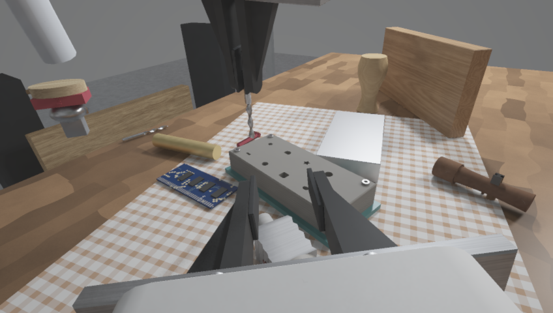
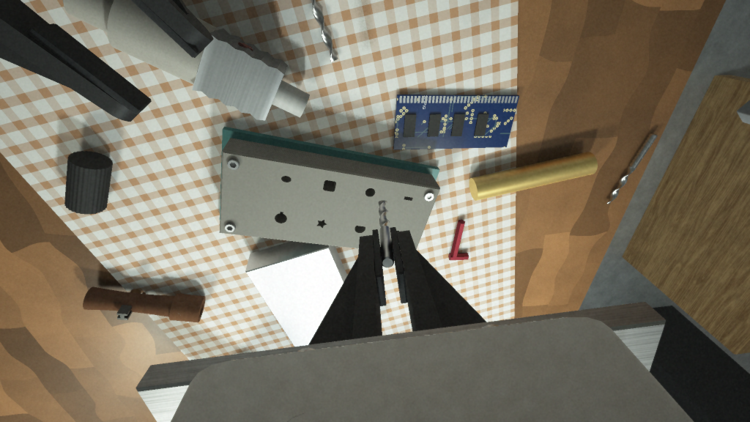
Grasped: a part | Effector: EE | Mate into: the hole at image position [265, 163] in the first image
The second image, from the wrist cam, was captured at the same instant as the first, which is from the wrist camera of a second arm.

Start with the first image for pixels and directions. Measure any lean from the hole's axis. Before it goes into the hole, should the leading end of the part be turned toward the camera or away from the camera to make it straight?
toward
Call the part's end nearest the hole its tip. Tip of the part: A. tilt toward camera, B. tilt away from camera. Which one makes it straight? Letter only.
A
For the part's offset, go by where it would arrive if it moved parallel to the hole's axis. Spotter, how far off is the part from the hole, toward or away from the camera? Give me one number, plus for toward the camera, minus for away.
+6.0 mm
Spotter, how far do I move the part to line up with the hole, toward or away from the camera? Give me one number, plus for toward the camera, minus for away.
-6.0 mm
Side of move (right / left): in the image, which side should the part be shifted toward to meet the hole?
Right
